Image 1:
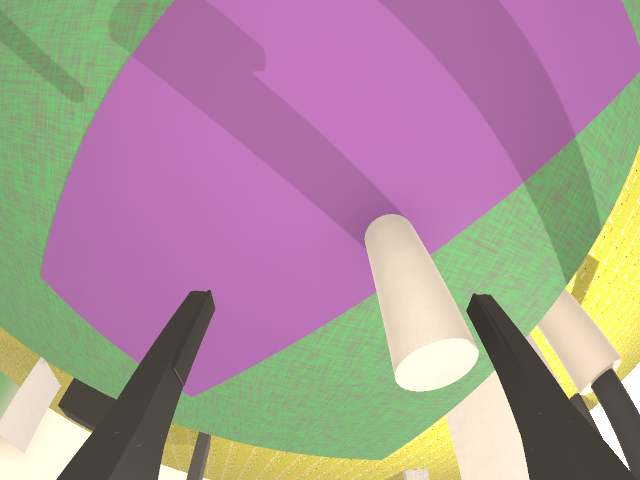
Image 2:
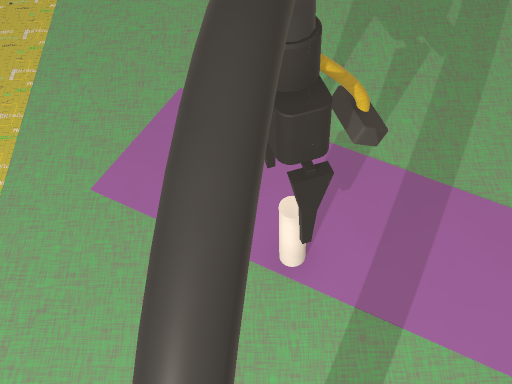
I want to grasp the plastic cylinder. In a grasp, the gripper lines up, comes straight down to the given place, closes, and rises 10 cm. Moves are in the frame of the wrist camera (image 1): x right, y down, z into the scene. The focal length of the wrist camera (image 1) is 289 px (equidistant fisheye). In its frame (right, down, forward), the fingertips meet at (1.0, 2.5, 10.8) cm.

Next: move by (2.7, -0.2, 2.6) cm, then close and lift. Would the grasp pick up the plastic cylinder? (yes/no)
yes
